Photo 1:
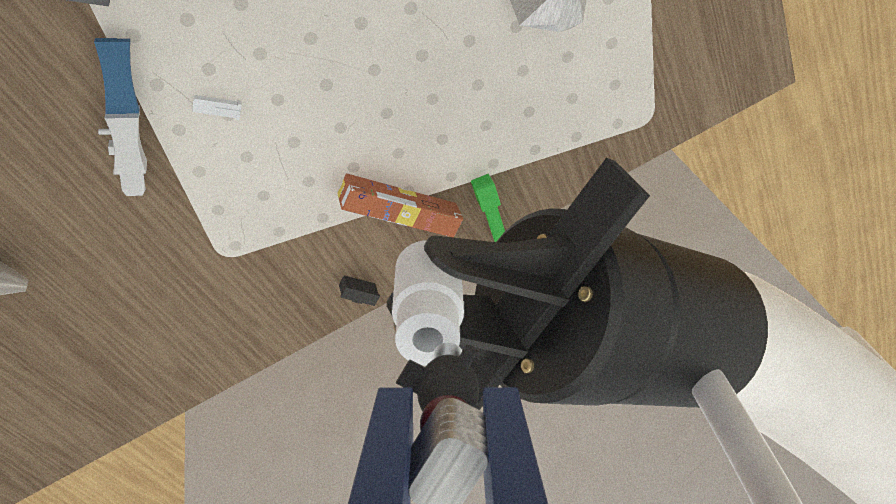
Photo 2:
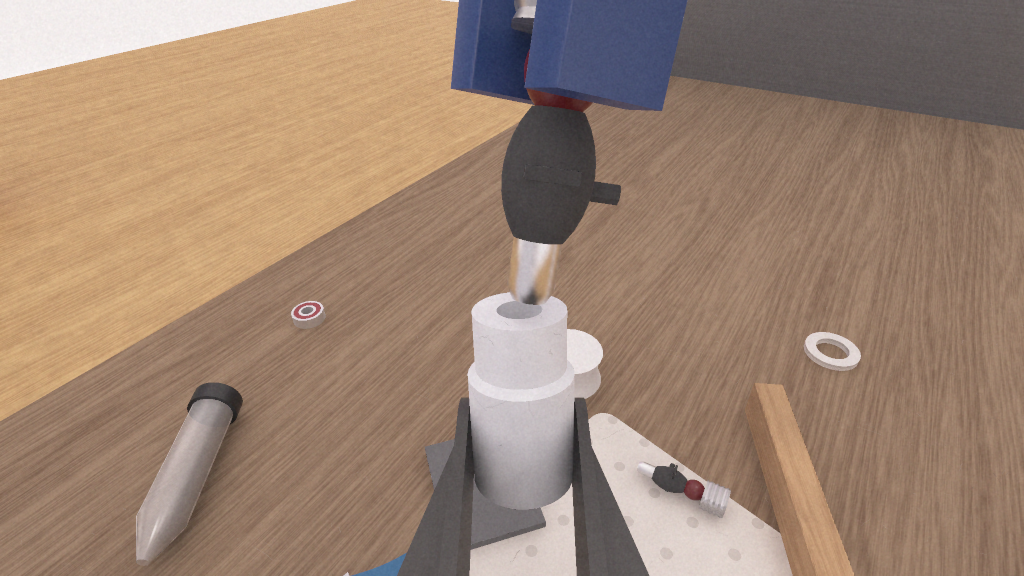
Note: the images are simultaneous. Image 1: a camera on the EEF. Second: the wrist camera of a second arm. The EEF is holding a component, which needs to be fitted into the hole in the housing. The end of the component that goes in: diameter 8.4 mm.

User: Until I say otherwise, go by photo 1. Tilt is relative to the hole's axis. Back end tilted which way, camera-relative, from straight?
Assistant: Toward the camera.
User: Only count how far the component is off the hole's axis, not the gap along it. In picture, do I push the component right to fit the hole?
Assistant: No
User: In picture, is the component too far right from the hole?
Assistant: Yes
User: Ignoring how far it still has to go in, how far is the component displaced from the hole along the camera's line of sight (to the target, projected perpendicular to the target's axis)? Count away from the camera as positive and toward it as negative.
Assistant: +1.3 mm
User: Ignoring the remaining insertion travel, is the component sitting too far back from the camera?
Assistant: Yes.
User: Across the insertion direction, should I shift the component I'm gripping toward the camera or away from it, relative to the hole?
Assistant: I should shift it toward the camera.
